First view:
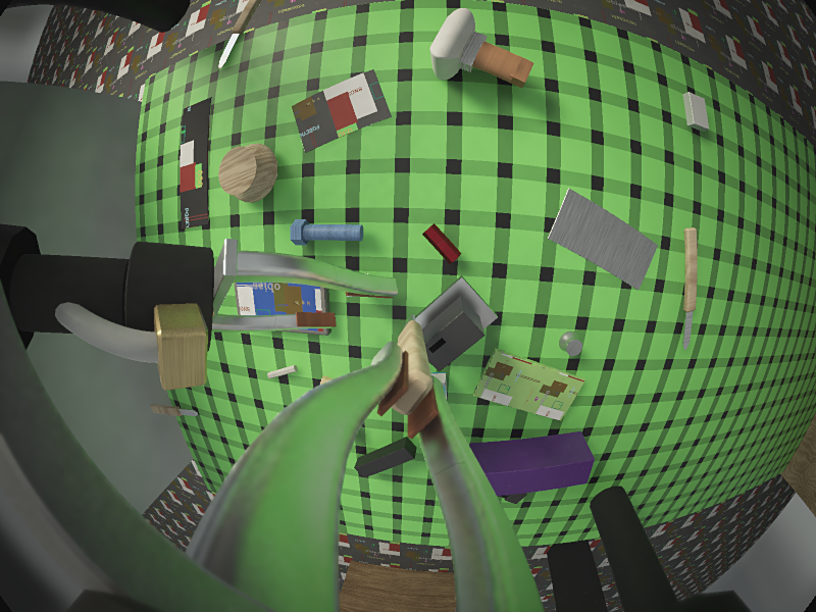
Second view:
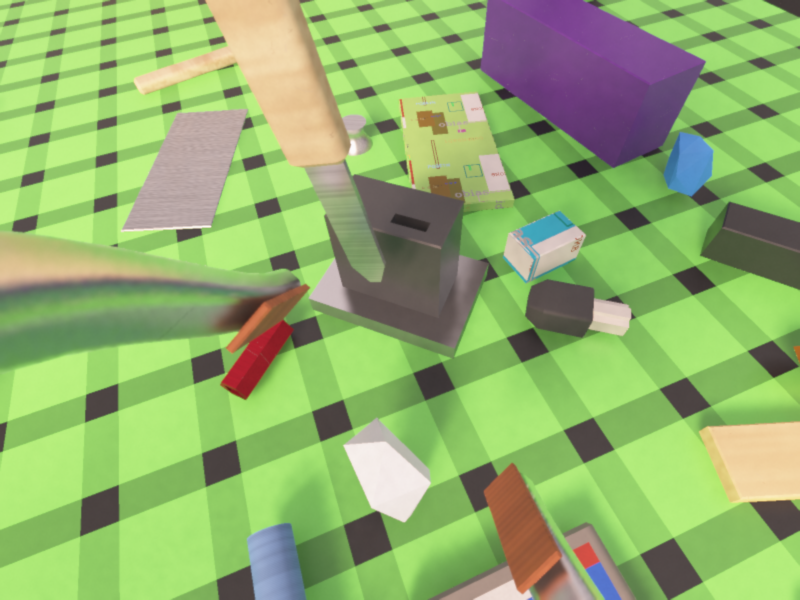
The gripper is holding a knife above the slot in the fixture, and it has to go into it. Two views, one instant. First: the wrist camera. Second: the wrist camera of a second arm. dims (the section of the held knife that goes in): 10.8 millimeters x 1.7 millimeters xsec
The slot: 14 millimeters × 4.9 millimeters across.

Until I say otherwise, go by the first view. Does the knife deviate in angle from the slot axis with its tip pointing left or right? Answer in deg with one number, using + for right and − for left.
-6

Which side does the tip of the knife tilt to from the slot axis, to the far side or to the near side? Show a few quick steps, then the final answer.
If it were straight, the knife would be seen about 20° from end-on
It's seen about 10° from end-on
Its back end leans 20 - 10 = 10° to the near side, so its tip points to the far side
=> far side

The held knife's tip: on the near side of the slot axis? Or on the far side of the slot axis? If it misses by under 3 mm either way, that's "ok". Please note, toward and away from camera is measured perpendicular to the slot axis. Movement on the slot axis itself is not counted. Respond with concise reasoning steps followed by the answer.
The first view: tip at (409,318), slot at (437,345)
The second view: tip at (375,280), slot at (410,222)
Let g be the gap along the axis, d the offset away from the first view's camera, and s the offset to the right in the first view
s ≈ -24.7 mm
In the first view it looks -17.4 mm out along the axis: 0.4 g + 0.91 d + 0.12 s = -17.4
In the second view it looks -18.0 mm out along the axis: 0.71 g + 0.13 d + 0.7 s = -18.0
Solving: g = 2.1 mm, d = -16.8 mm
=> near side

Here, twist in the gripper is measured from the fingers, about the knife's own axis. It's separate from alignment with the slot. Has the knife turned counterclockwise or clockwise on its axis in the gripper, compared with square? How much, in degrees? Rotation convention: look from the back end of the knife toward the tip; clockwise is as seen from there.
7° counterclockwise

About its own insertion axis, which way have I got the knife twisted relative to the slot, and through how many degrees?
Counterclockwise, through 12 degrees.

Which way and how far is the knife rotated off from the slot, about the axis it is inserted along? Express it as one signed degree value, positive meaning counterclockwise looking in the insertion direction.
+12°

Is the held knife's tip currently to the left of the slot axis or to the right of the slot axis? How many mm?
24.7 mm left

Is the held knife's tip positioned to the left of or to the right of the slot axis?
left
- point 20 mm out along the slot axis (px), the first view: (436,357)
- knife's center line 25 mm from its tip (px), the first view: (409,325)
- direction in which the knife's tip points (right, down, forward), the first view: [0.00, -0.14, 0.99]
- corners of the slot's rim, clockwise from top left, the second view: (395,213), (430,222), (425,232), (389,222)
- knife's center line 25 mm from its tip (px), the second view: (350,223)
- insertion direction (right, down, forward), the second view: [0.05, 0.57, 0.82]
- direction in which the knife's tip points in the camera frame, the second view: [0.24, 0.60, 0.76]
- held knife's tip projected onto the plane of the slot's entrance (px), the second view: (376,284)
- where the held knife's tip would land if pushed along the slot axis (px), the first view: (409,317)
